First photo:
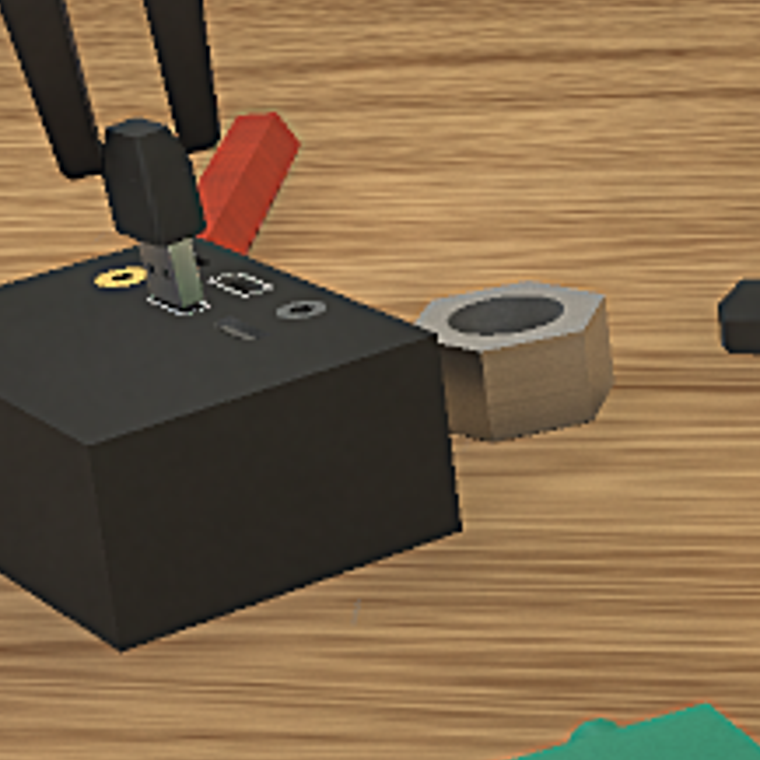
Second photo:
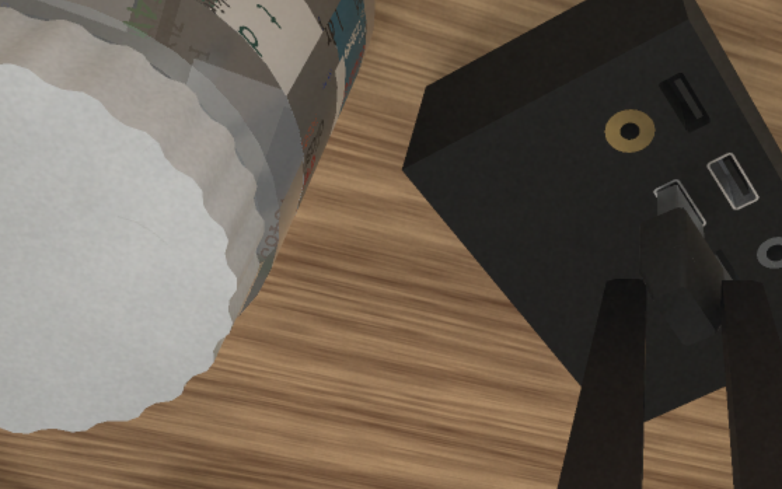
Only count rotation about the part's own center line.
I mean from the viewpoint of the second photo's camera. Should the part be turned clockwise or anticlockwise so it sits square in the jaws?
Clockwise
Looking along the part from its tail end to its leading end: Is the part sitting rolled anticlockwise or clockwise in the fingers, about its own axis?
Anticlockwise
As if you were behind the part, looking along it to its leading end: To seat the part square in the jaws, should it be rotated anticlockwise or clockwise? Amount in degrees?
28.3 degrees clockwise
